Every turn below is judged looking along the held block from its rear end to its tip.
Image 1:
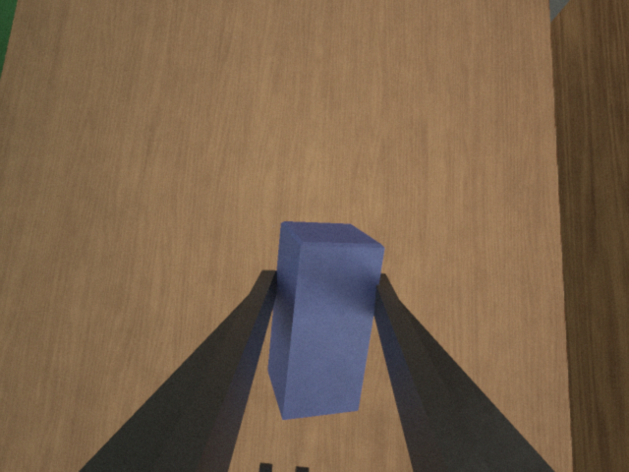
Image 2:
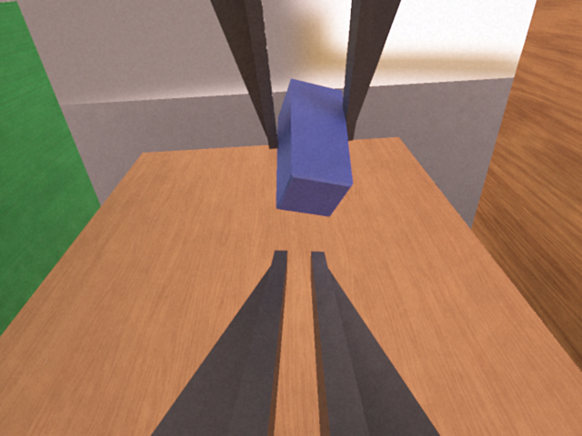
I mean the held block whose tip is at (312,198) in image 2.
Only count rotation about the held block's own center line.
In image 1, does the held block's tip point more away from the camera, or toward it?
away
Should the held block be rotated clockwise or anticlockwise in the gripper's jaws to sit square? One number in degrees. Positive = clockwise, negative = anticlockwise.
18
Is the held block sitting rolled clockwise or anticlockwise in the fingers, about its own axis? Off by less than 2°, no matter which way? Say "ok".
anticlockwise
